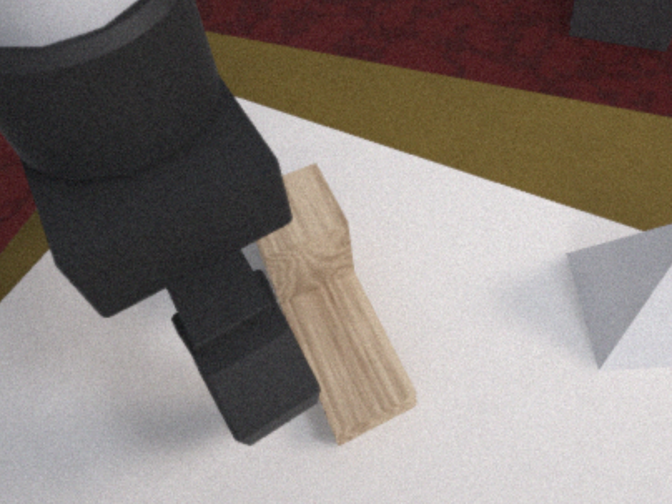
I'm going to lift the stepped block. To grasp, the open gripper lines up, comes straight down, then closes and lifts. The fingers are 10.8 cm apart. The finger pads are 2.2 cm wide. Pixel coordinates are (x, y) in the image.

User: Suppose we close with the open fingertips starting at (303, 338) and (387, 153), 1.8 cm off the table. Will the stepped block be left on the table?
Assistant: Yes
